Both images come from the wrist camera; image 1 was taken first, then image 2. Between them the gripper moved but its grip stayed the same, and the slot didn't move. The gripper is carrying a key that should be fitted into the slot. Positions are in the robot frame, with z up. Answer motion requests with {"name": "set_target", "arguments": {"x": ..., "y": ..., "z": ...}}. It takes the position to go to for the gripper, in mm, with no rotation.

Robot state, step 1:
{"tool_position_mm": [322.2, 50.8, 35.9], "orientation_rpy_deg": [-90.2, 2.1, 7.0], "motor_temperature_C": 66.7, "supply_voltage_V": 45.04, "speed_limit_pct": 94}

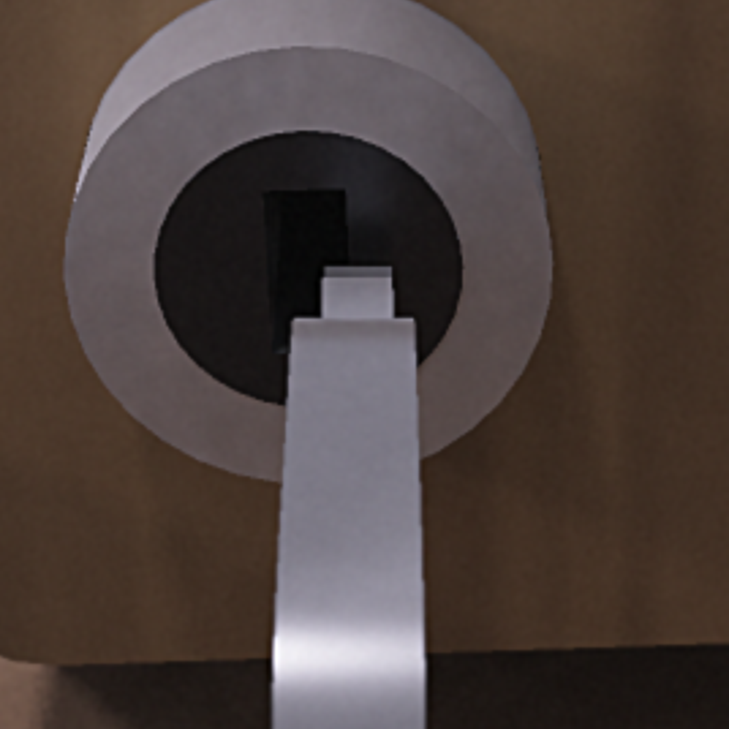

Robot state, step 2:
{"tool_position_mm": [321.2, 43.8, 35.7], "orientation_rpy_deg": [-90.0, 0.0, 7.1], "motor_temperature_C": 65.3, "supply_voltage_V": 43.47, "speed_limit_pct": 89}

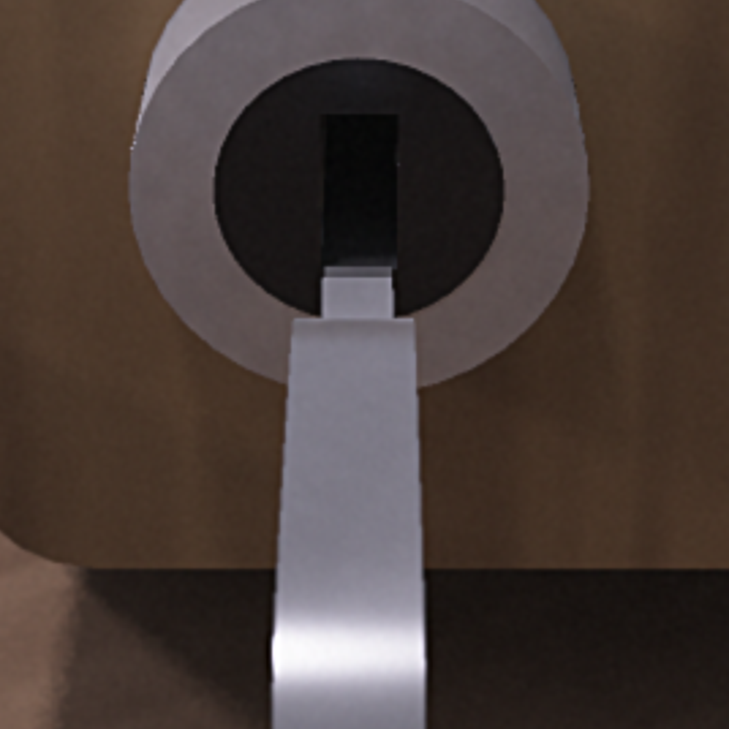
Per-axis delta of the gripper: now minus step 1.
[-1.0, -7.0, -0.2]

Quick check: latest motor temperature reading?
65.3 C

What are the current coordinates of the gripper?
[321.2, 43.8, 35.7]
